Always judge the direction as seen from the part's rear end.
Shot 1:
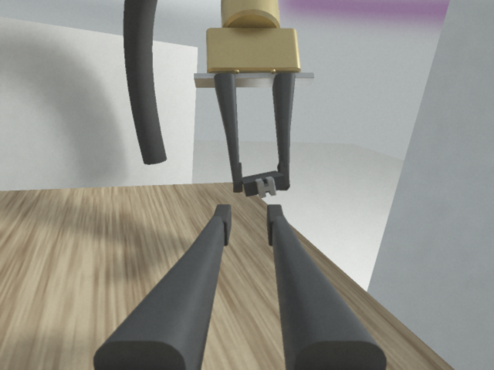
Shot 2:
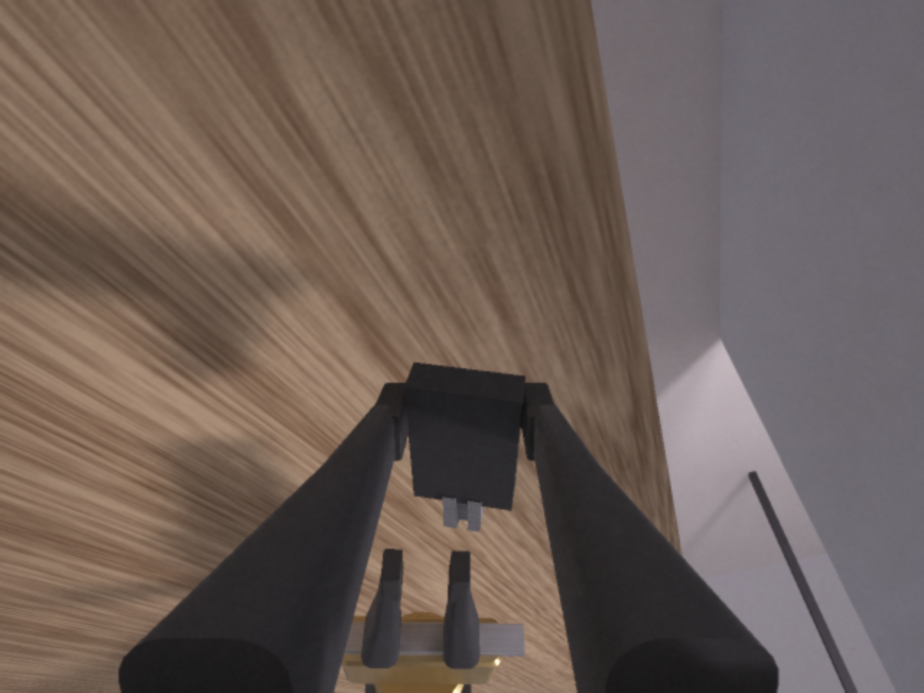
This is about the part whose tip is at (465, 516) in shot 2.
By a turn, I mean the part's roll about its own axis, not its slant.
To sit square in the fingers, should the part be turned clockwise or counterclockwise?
Counterclockwise
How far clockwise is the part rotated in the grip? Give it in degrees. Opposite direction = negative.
10
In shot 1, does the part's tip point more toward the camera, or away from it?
Toward
